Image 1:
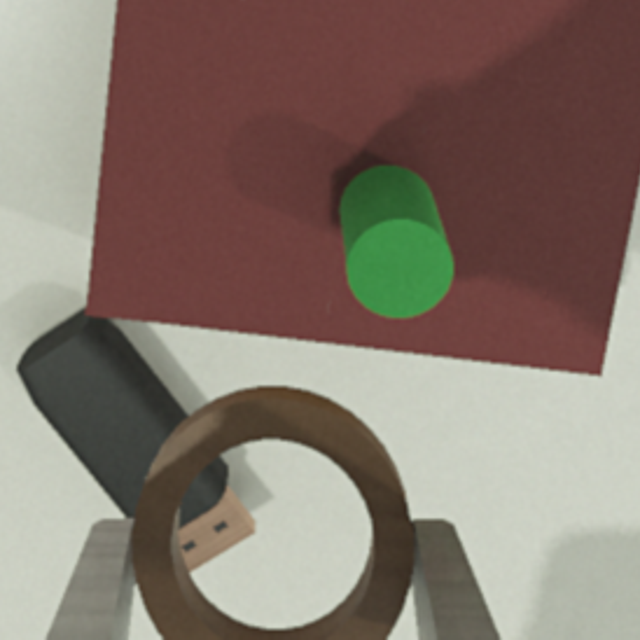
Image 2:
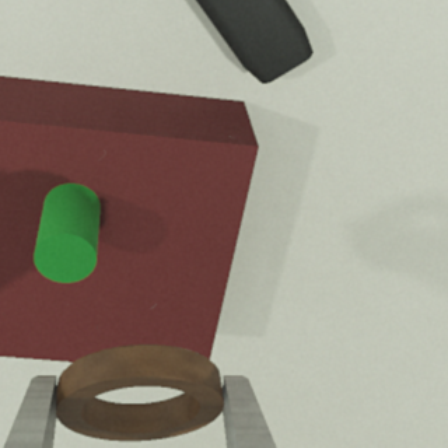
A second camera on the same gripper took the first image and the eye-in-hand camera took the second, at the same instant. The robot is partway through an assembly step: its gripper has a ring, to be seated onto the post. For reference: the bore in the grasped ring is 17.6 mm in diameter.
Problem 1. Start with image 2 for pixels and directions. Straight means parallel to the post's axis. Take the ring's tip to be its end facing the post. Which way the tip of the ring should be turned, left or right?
It should be turned to the right.
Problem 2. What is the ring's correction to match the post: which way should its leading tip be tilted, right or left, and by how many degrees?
Right, 3 degrees
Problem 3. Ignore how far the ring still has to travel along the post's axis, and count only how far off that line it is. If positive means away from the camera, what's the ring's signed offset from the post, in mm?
-9 mm
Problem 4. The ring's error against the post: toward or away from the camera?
Toward
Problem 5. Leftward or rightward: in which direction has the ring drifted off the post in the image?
Rightward
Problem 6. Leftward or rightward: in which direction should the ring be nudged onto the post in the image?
Leftward
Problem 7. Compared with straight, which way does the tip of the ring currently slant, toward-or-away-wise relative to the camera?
Toward the camera
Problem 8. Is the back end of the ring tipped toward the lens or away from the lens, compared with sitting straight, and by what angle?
Away from the lens, 17°
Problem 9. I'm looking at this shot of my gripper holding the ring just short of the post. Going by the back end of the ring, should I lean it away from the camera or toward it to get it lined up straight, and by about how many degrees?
Toward the camera, 17°
